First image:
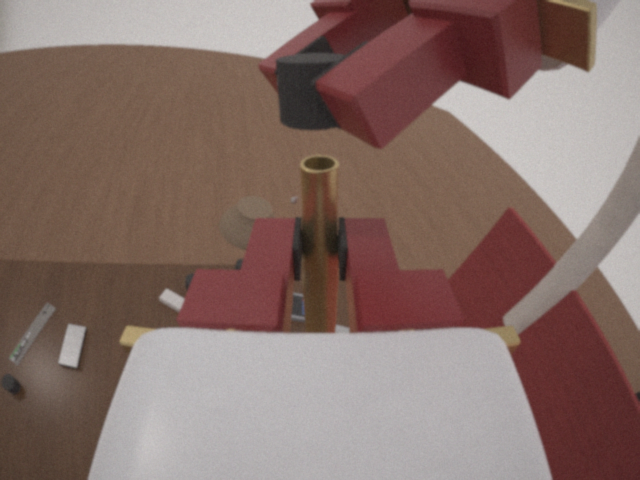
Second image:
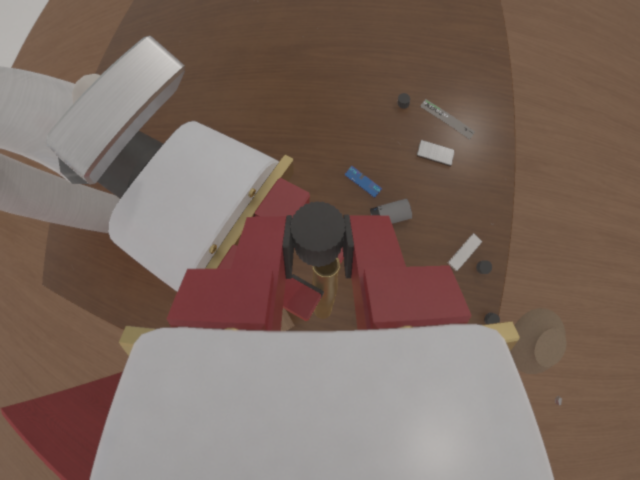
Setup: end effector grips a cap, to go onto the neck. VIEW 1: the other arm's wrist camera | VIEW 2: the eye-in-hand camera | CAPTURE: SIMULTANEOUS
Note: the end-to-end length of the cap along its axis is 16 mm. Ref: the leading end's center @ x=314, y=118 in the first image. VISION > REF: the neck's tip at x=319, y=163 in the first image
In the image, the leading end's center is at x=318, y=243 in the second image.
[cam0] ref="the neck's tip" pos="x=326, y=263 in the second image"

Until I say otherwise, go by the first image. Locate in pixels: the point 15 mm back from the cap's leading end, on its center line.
x=313, y=61
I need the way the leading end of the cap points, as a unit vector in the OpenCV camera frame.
[0.02, 0.75, 0.66]
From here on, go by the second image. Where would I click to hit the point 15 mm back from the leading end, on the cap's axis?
x=317, y=226
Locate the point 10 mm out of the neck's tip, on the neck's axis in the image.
x=326, y=256
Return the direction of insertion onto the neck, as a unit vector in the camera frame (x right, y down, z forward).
[0.00, 0.36, 0.93]
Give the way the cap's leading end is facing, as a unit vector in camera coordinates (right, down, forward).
[0.00, 0.37, 0.93]
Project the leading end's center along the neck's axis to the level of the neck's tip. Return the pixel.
x=318, y=256
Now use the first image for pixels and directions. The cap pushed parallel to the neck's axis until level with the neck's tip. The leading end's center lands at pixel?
x=315, y=170
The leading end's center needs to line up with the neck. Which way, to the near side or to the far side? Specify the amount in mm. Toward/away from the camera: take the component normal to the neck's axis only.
Far side, 4.4 mm
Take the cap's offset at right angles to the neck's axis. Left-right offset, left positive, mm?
1.2 mm
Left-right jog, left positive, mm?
-1.2 mm
